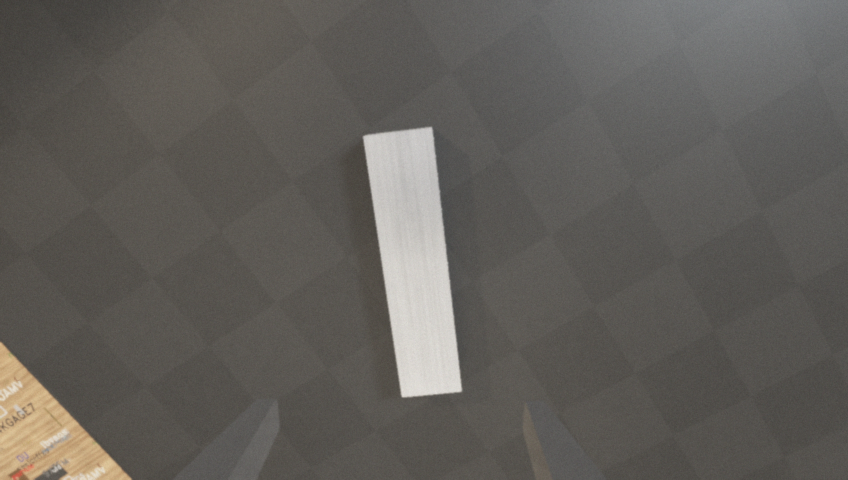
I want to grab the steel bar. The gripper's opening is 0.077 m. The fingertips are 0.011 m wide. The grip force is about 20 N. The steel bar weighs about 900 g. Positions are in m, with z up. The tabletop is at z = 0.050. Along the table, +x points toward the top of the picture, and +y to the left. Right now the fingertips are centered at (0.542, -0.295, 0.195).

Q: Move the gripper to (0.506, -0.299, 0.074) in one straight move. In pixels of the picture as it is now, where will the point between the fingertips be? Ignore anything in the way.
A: (422, 341)

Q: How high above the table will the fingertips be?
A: 0.024 m

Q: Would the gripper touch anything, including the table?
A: No

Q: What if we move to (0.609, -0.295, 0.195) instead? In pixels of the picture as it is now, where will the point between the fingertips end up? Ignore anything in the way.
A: (397, 204)

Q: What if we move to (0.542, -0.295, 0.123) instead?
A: (410, 318)
